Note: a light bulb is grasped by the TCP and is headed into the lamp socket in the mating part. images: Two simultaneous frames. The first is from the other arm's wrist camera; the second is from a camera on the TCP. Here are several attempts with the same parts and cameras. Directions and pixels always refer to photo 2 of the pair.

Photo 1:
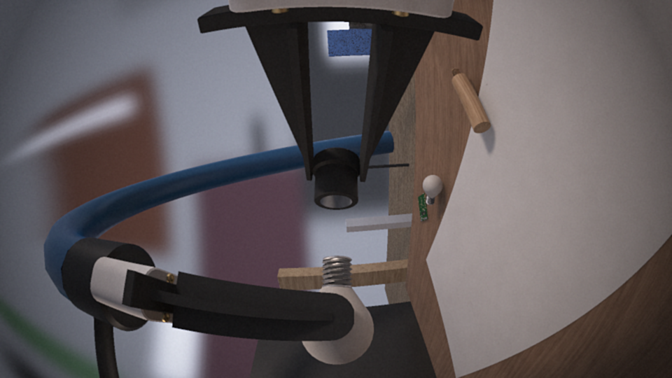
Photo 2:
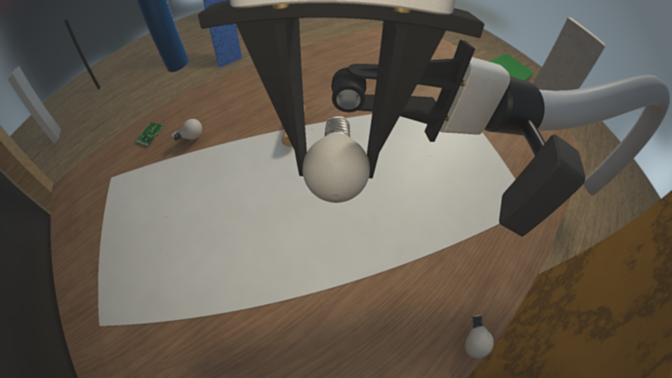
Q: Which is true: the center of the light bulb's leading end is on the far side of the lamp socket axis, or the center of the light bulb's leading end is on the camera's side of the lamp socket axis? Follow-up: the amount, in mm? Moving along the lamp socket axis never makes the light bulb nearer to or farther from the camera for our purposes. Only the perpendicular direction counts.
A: 0.4 mm to the far side
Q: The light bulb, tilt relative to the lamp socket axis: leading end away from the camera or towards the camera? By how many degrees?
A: 0°
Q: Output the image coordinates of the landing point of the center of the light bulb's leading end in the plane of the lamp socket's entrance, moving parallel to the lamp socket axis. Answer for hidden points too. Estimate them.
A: [339, 99]

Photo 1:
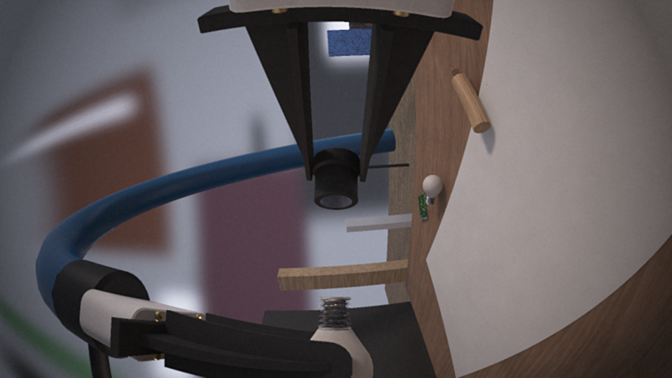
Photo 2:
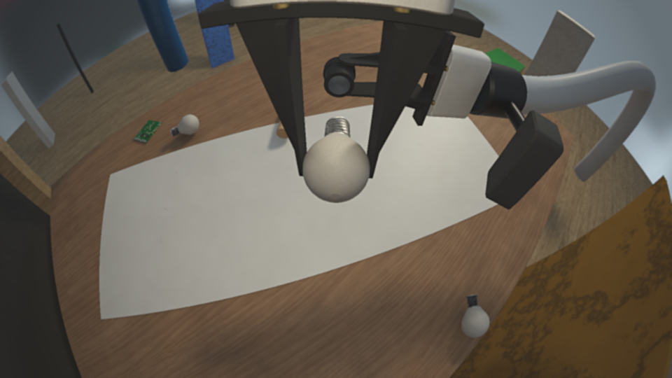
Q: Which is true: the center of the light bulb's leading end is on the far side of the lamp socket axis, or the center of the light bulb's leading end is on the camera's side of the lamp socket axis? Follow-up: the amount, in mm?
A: 0.0 mm
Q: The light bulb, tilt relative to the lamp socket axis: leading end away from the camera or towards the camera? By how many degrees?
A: 0°
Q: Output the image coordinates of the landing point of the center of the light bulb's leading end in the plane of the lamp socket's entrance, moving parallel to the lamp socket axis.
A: [339, 85]

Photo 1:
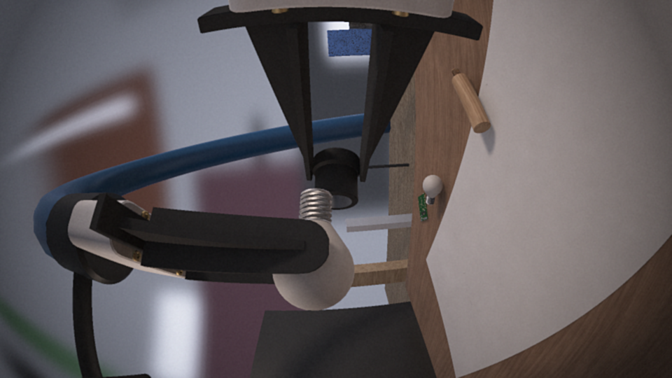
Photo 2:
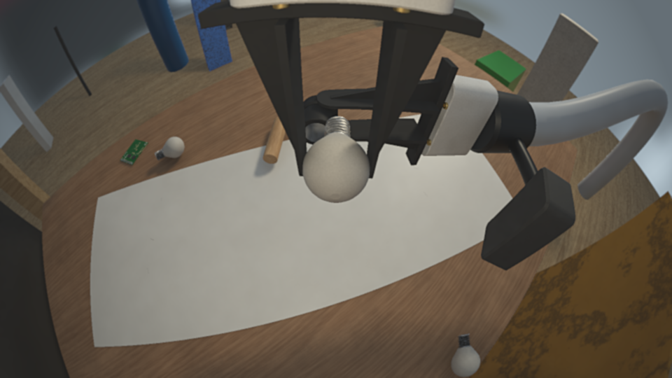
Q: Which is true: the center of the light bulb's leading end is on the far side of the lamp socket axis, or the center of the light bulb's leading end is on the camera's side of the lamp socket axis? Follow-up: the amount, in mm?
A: 8.5 mm to the camera's side
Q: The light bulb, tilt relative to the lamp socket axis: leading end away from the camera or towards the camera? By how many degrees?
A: 0°
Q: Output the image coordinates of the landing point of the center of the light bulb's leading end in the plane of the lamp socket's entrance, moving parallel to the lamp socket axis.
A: [337, 123]
